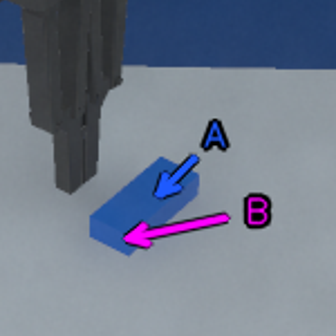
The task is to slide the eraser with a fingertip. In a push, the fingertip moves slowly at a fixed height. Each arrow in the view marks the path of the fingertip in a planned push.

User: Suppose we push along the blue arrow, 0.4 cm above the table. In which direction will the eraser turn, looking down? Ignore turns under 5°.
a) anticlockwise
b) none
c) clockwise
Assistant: b
